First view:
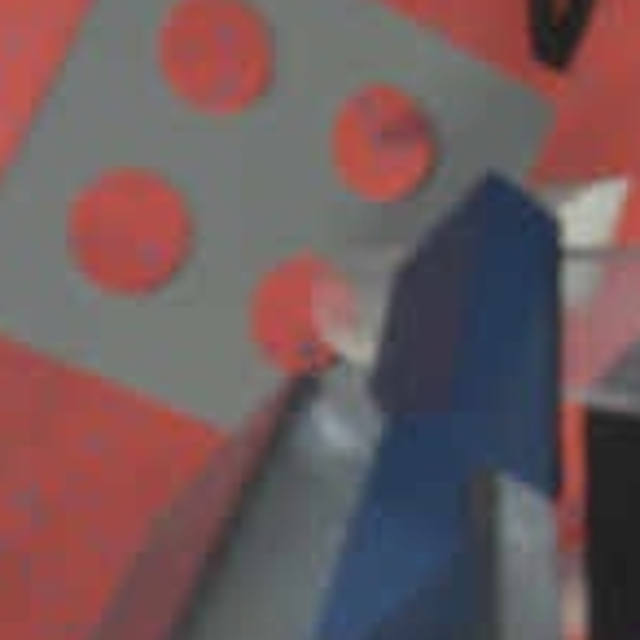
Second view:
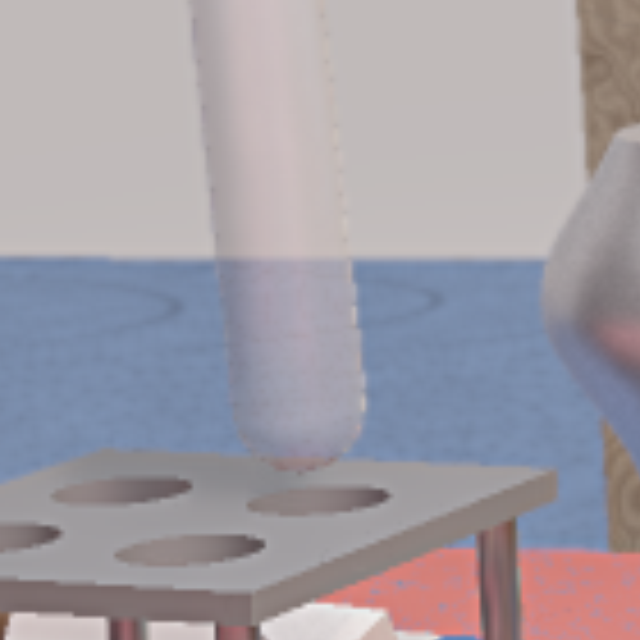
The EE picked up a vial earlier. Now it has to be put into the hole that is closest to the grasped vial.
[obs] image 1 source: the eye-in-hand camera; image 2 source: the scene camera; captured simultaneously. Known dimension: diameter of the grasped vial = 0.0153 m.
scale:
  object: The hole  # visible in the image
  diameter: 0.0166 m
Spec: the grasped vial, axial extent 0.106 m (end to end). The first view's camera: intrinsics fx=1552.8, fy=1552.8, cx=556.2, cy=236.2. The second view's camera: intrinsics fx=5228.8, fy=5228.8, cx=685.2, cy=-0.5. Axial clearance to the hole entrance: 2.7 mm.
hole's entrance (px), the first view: x=308, y=315
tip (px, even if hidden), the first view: x=352, y=302
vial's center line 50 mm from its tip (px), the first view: x=493, y=315
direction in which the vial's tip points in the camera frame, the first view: [-0.43, 0.01, 0.90]
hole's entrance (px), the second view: x=318, y=500
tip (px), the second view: x=305, y=468
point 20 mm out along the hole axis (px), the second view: x=307, y=328
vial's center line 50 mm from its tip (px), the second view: x=261, y=43
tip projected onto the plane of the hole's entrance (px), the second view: x=307, y=492
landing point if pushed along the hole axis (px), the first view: x=345, y=301

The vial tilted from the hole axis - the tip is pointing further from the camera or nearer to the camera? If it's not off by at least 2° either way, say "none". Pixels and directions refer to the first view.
further

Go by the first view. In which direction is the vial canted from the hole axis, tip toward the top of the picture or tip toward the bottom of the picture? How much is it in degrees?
down, 1°

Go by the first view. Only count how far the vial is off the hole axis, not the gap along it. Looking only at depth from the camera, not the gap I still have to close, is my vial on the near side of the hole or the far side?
It's on the far side.

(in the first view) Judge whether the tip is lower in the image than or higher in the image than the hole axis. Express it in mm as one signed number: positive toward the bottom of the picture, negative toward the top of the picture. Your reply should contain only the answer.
-2.9

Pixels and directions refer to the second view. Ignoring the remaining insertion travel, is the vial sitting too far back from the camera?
Yes.

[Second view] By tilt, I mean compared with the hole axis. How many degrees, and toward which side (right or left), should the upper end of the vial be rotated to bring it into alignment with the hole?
2° to the right

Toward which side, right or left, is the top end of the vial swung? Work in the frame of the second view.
left

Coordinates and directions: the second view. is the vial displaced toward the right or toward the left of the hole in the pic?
toward the left
